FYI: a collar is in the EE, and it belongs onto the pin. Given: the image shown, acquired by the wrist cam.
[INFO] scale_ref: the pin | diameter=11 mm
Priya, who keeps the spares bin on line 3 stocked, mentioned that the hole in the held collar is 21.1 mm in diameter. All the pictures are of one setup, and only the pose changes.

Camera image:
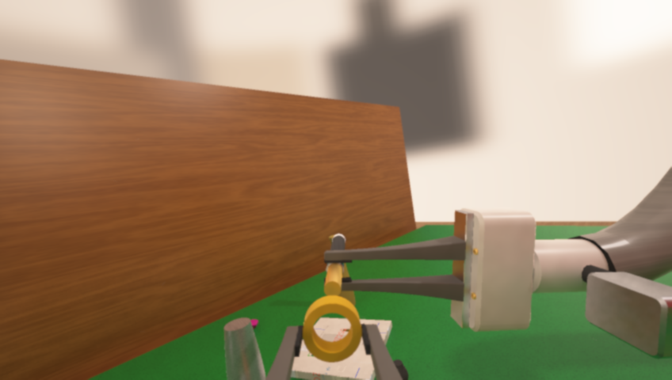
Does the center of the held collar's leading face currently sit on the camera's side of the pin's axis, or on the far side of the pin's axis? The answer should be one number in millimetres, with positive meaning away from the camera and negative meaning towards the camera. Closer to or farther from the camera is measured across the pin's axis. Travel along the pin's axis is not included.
8
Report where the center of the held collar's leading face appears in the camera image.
(332, 322)
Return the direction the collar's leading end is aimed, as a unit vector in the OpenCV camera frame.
[-0.02, -0.01, 1.00]
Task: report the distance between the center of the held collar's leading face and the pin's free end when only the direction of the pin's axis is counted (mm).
25

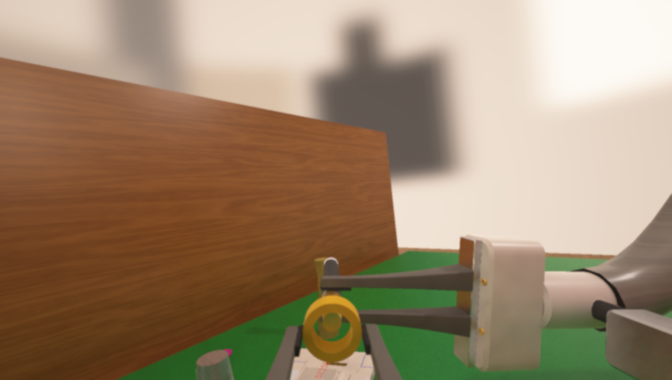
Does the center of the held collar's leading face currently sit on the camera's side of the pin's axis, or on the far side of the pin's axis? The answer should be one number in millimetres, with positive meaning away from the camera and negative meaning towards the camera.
0
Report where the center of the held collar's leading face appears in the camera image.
(332, 322)
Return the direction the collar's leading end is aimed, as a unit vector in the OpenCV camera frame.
[-0.02, -0.01, 1.00]
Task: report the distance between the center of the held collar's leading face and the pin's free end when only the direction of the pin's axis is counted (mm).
1
